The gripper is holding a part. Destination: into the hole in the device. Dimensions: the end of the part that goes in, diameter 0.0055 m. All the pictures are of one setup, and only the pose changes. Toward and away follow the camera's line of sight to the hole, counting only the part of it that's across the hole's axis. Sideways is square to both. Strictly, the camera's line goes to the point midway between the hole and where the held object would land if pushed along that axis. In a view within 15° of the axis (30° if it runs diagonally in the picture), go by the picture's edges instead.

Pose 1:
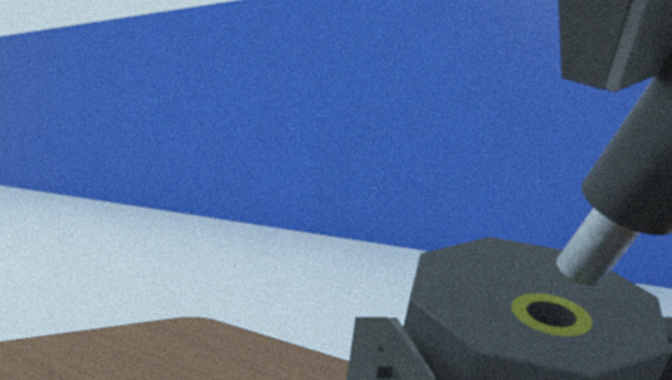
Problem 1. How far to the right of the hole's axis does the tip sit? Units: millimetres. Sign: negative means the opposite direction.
1
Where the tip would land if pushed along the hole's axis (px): (565, 305)

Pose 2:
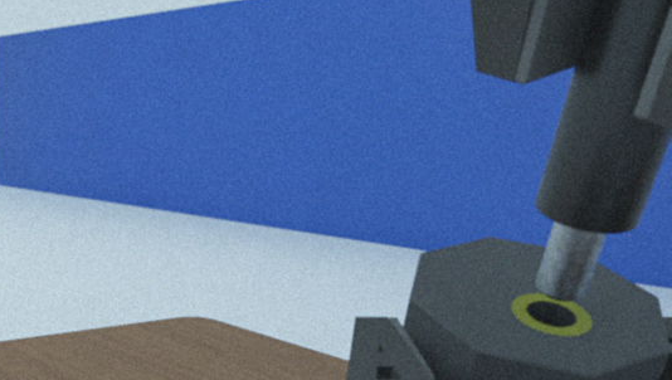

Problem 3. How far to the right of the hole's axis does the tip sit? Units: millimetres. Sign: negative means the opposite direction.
0
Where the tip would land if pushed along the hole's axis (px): (551, 314)

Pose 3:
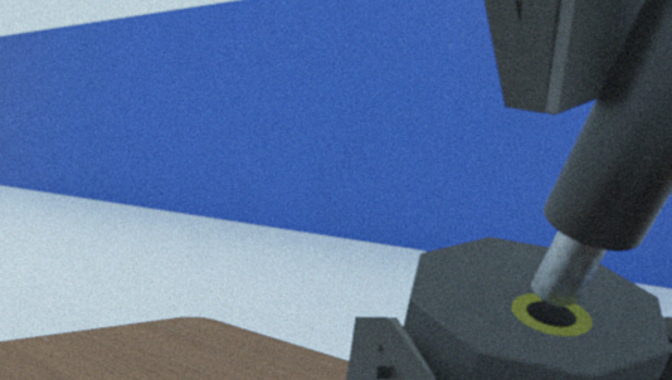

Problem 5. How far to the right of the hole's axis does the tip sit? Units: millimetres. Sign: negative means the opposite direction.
-1
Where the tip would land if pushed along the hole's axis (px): (548, 308)

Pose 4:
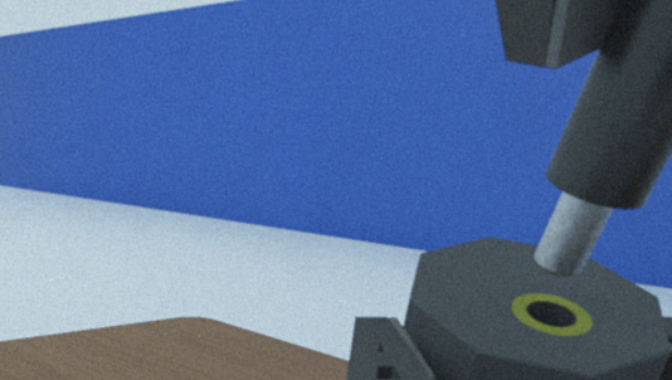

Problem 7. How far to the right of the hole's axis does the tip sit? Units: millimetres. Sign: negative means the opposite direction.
-1
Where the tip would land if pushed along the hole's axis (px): (543, 305)

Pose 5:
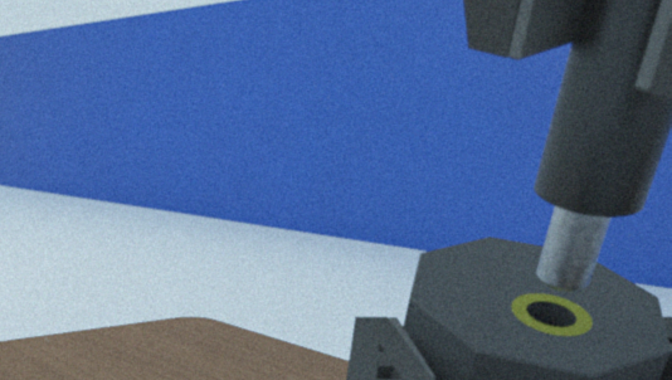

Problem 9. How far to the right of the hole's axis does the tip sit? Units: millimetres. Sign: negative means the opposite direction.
0
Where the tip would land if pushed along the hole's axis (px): (545, 329)

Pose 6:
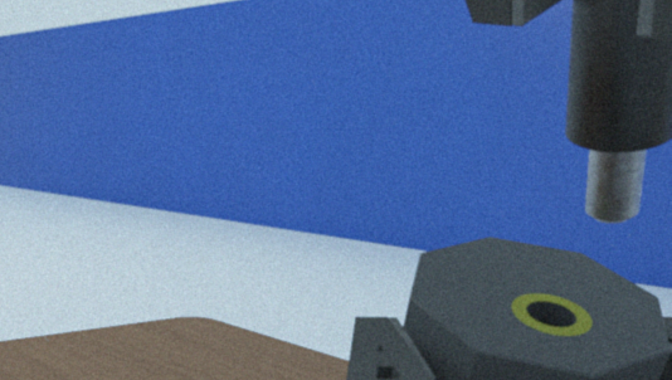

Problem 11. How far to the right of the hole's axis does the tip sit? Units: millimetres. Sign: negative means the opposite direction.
3
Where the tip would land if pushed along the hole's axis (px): (582, 296)

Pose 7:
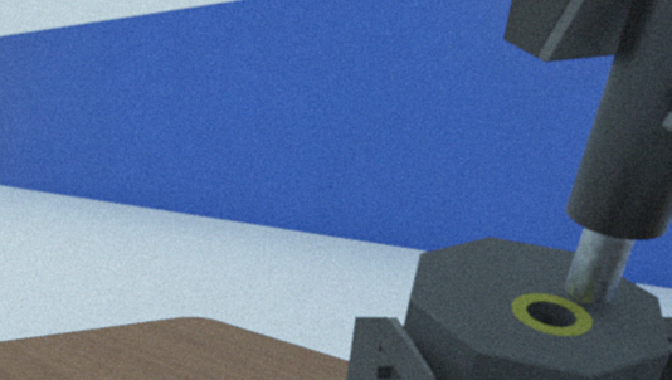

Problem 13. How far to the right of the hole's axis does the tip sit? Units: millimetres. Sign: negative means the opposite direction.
3
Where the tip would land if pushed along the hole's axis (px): (585, 301)
